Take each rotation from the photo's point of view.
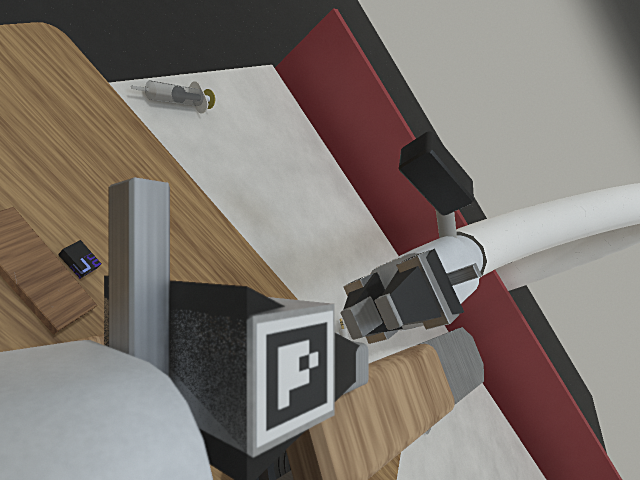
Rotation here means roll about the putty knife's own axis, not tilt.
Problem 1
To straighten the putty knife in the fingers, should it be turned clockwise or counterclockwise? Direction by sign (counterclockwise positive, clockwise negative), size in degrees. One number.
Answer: -22
